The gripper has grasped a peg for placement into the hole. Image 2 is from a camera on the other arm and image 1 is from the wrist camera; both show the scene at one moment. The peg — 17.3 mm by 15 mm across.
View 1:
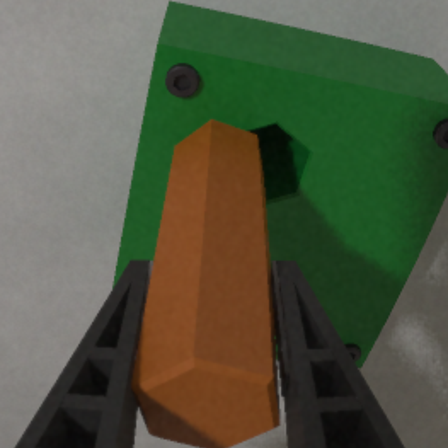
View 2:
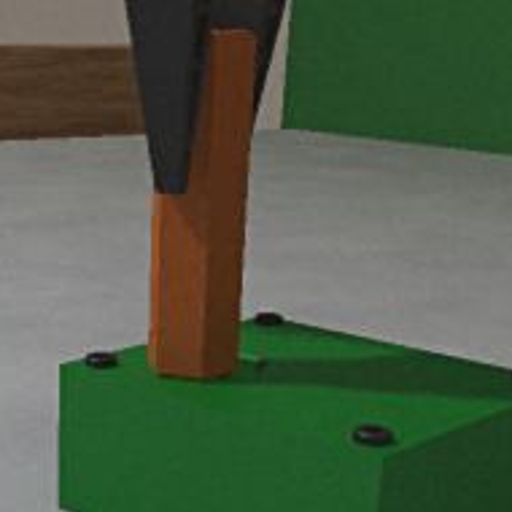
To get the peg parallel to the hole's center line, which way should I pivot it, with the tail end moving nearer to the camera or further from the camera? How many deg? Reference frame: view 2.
further, 1°
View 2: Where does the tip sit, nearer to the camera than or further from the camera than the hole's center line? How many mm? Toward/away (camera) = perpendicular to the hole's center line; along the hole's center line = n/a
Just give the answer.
nearer, 6.5 mm
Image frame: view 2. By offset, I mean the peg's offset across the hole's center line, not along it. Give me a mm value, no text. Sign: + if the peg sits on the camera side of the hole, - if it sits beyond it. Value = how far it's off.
6.5
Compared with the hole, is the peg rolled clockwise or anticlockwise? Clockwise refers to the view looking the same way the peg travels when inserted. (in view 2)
anticlockwise
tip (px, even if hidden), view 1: [219, 159]
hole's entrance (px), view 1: [264, 167]
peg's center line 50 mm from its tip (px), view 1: [209, 367]
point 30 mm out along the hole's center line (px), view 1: [278, 270]
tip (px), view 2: [192, 368]
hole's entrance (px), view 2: [221, 362]
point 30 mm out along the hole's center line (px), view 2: [232, 198]
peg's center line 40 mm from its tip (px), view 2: [201, 140]
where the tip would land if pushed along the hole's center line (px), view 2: [191, 370]
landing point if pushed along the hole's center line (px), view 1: [219, 158]
